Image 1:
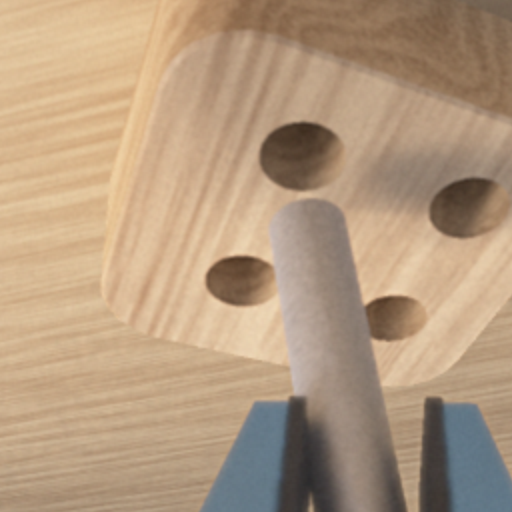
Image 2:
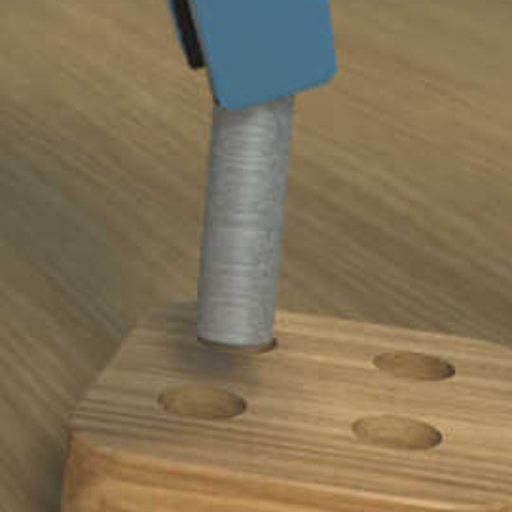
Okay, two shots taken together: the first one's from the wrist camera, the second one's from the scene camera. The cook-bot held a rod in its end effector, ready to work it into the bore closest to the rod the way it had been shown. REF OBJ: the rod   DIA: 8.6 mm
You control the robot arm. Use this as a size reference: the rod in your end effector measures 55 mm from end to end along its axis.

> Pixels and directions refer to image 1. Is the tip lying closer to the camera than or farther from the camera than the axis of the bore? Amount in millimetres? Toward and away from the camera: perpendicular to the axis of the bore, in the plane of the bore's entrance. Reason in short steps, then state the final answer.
Image 1: tip at [306, 221], bore at [302, 157]
Image 2: tip at [233, 343], bore at [202, 402]
Let g be the gap along the axis, d the offset away from image 1's camera, and s the offset to the right in image 1
s ≈ 0.1 mm
In image 1 it looks 6.6 mm out along the axis: 0.66 g + 0.75 d = 6.6
In image 2 it looks 6.6 mm out along the axis: 0.93 g + 0.09 d + 0.36 s = 6.6
Solving: g = 6.8 mm, d = 2.8 mm
Answer: 2.8 mm farther

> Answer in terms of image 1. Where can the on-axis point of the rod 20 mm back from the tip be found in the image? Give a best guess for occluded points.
[333, 364]

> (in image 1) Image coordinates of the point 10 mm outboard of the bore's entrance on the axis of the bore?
[305, 223]

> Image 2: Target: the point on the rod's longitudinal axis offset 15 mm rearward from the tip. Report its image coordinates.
[244, 208]

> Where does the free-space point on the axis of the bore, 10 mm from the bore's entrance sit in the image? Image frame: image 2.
[210, 316]

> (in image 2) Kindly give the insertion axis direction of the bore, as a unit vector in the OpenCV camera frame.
[-0.10, 0.97, 0.23]

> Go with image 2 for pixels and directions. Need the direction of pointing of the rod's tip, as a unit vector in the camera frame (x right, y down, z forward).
[-0.09, 0.99, 0.13]

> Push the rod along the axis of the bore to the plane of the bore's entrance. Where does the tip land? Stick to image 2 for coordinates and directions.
[227, 402]

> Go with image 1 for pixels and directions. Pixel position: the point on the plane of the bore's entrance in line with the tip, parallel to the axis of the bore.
[304, 177]

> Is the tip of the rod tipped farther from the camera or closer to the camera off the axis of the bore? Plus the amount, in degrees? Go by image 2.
6° closer

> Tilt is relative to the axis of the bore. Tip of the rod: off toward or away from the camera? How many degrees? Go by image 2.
Toward, 6°
